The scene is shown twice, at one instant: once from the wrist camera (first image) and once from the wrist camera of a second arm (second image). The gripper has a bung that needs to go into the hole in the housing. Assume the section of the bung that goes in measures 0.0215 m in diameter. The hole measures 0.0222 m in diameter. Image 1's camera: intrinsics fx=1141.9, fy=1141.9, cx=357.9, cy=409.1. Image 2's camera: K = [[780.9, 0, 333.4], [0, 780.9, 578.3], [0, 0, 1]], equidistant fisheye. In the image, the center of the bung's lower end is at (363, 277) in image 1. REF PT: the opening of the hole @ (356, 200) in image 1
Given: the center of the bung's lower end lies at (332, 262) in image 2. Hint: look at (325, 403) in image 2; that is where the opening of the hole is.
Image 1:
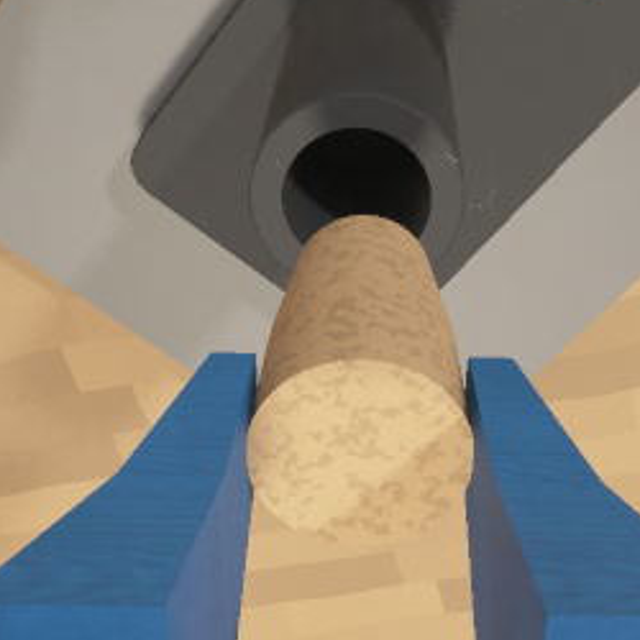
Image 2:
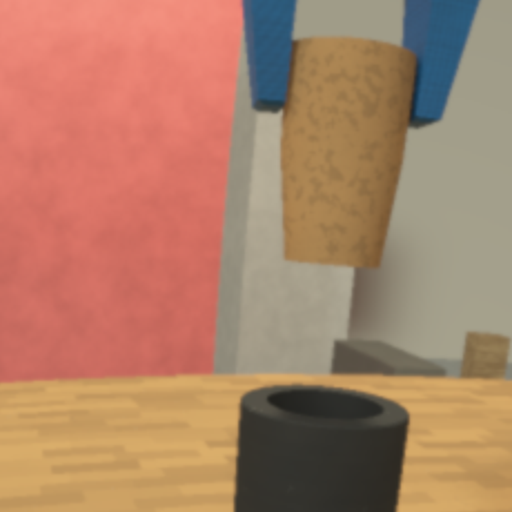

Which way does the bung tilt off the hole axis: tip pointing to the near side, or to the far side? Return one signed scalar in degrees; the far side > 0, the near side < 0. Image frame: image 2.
0
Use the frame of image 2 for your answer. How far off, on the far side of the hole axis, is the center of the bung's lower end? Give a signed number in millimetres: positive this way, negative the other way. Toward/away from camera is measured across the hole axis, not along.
-1.0
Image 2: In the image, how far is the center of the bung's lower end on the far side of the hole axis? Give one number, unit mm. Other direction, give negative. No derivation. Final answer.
-1.0
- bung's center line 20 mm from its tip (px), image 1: (361, 357)
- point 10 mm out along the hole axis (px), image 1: (354, 228)
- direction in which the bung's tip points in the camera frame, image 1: [0.01, -0.55, 0.83]
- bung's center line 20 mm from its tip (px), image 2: (341, 154)
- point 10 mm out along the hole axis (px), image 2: (330, 351)
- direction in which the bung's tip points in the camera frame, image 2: [-0.09, 0.90, 0.44]
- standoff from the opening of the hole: 26.5 mm
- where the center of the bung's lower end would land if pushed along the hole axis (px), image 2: (318, 403)
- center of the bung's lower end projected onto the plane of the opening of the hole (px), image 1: (367, 196)
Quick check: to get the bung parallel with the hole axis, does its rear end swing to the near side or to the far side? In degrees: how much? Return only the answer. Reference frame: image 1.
0 deg
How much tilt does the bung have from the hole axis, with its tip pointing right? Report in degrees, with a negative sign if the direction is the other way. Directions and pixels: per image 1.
-1
